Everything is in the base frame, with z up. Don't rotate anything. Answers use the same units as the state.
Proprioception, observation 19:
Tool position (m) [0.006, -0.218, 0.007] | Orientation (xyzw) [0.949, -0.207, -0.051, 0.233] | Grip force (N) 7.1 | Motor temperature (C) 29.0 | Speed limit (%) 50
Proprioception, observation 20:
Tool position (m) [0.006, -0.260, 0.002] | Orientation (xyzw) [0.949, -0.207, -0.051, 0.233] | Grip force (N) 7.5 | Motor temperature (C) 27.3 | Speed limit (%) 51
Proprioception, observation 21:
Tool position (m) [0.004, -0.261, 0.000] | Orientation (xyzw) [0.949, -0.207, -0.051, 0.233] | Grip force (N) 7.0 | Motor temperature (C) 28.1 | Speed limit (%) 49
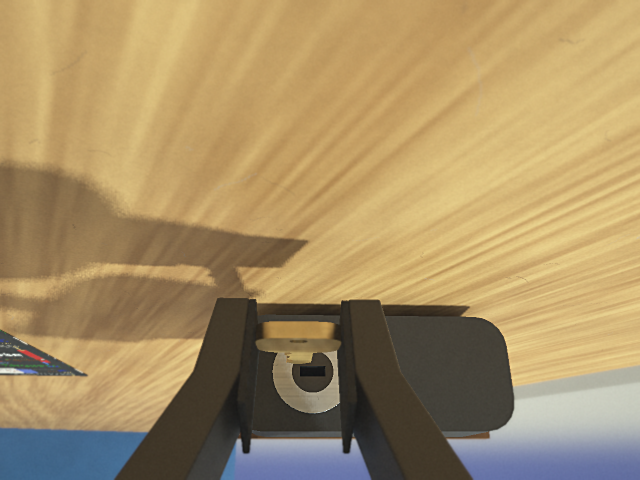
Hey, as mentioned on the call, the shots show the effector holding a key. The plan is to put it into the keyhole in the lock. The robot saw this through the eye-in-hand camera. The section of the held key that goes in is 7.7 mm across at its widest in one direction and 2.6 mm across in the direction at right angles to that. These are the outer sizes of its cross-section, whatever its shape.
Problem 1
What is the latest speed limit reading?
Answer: 49%
